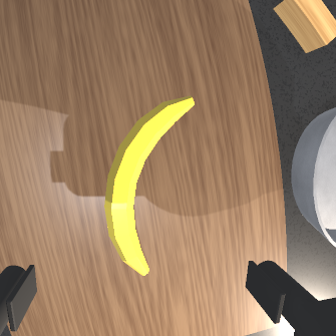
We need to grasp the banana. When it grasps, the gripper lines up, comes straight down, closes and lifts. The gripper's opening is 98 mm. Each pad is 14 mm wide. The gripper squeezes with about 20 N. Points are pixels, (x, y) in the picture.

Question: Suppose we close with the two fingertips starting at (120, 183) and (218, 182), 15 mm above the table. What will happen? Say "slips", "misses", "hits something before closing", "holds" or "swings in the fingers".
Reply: hits something before closing
